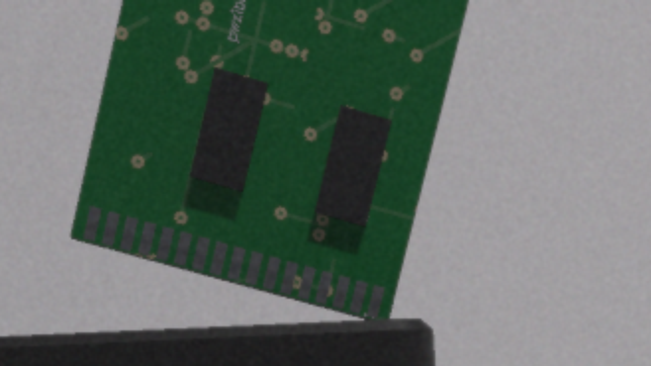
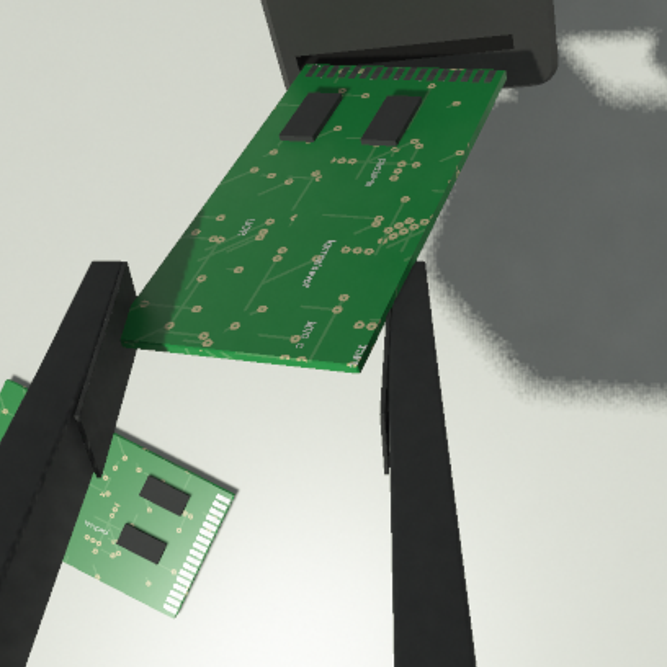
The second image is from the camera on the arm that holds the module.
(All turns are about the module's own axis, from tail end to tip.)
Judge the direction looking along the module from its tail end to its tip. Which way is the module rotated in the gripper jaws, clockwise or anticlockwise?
anticlockwise

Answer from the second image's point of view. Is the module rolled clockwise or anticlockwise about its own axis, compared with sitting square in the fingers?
anticlockwise

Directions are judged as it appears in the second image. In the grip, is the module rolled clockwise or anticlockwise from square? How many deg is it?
anticlockwise, 10.6°
